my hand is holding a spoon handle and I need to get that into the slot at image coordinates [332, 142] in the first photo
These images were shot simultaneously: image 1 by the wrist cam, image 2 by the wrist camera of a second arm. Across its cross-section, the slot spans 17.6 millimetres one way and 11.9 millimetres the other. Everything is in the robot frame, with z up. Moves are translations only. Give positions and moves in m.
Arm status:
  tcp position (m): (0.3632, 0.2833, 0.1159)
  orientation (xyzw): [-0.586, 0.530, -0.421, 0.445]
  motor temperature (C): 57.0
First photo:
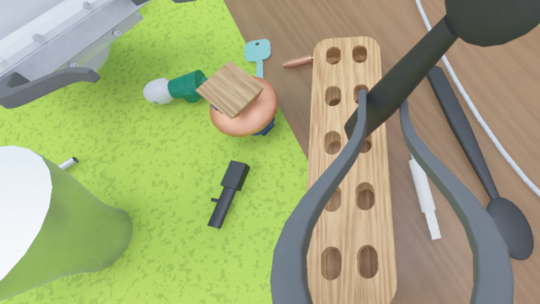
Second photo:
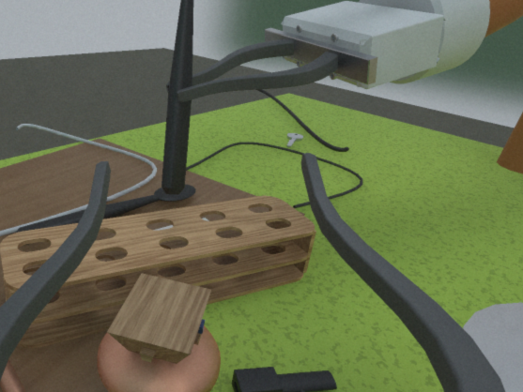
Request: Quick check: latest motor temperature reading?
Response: 57.0 C
